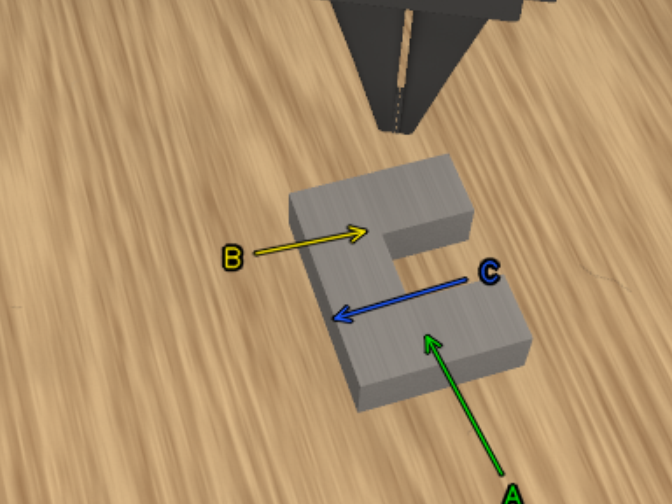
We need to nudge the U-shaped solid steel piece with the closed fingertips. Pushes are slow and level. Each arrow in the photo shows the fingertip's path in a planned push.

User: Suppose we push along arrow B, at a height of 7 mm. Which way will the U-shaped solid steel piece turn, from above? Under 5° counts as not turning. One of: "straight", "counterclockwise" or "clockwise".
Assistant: clockwise
